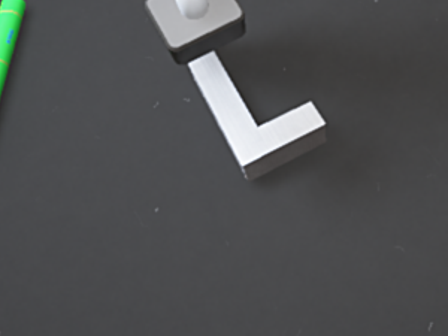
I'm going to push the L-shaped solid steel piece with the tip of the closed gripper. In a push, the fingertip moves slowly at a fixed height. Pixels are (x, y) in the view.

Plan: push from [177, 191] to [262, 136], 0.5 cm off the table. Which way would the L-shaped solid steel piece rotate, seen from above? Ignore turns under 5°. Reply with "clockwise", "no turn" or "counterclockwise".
counterclockwise
